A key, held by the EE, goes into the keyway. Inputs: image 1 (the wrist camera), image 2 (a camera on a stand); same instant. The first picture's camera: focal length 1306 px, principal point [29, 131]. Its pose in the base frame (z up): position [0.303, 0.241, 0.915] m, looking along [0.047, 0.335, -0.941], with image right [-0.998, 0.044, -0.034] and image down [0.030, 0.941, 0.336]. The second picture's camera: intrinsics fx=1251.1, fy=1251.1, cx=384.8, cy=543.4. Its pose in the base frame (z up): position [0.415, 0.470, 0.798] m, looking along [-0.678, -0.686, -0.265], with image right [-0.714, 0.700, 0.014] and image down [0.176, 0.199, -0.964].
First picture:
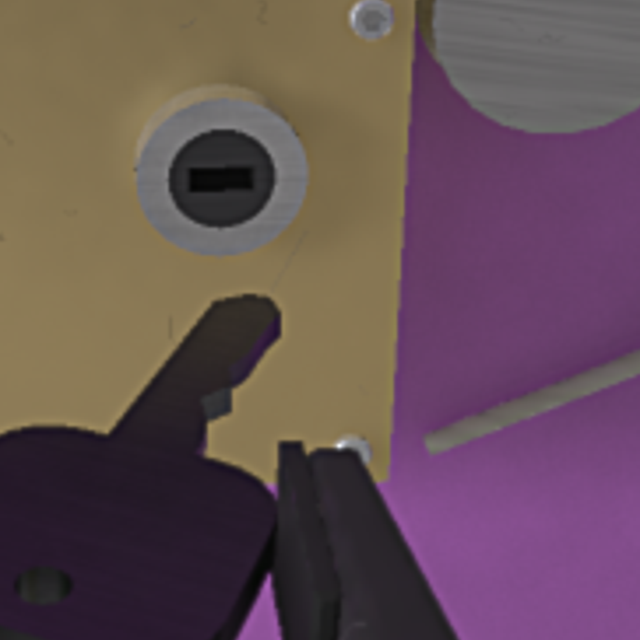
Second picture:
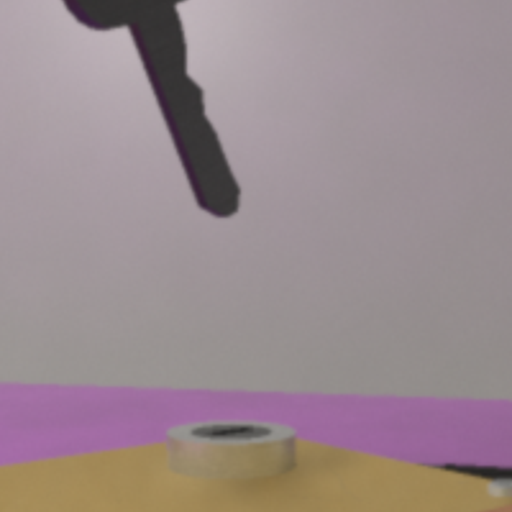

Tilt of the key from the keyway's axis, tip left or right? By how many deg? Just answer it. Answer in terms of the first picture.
Right, 22 degrees

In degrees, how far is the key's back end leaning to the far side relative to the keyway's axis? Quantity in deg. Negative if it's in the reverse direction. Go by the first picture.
-9

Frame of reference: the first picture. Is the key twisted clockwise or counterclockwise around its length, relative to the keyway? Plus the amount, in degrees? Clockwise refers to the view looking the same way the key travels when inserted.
Clockwise, 1 degree
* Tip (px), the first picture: [259, 307]
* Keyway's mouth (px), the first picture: [221, 179]
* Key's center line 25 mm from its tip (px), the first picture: [175, 424]
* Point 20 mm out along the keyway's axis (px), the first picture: [240, 244]
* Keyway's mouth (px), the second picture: [231, 431]
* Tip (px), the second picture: [228, 214]
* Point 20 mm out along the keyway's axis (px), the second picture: [229, 312]
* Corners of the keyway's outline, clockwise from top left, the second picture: [205, 433], [244, 427], [257, 430], [217, 436]
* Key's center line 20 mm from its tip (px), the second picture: [180, 91]
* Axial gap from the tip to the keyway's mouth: 35.5 mm
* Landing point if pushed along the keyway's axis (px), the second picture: [231, 431]
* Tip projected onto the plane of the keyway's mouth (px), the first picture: [222, 178]

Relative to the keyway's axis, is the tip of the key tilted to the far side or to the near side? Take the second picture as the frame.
Far side

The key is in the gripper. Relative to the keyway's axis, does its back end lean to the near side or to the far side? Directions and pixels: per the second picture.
Near side
